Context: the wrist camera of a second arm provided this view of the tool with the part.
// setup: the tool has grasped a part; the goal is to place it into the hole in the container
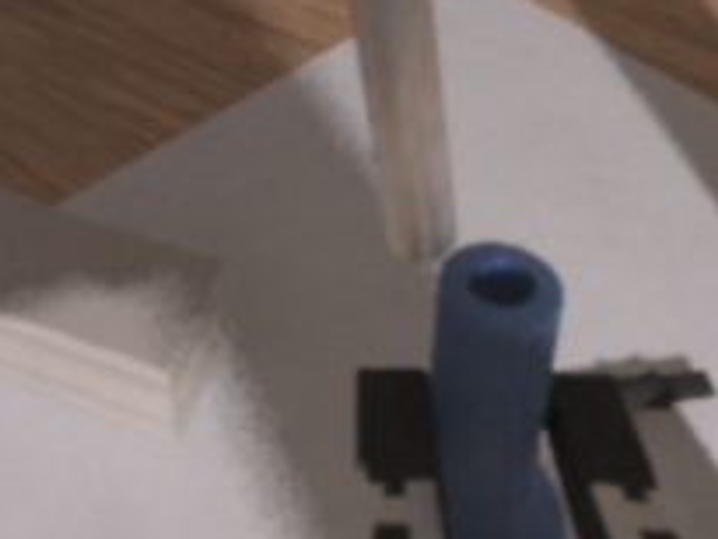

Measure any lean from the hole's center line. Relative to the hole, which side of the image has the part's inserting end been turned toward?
Right
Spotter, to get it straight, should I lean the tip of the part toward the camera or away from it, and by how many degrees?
Toward the camera, 8.3°
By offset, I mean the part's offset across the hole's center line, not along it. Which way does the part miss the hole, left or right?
left
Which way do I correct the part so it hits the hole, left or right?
right
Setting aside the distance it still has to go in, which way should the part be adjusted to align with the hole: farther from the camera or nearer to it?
Farther
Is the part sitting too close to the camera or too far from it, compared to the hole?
Too close
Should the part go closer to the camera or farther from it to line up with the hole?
Farther
